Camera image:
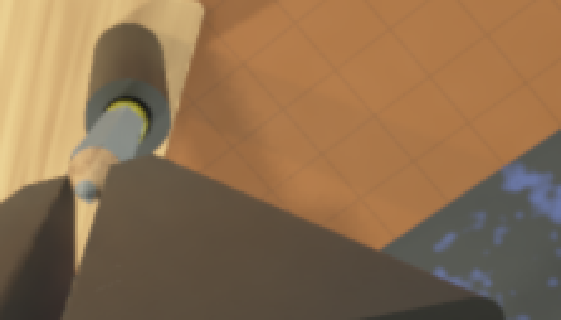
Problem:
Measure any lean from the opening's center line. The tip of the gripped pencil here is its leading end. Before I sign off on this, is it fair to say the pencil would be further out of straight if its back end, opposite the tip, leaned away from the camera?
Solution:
No

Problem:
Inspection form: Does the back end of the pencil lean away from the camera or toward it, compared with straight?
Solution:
The back end leans 12° toward the camera.

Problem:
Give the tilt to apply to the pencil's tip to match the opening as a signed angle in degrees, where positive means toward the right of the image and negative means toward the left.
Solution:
-4°

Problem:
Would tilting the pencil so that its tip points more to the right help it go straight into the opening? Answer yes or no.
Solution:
no
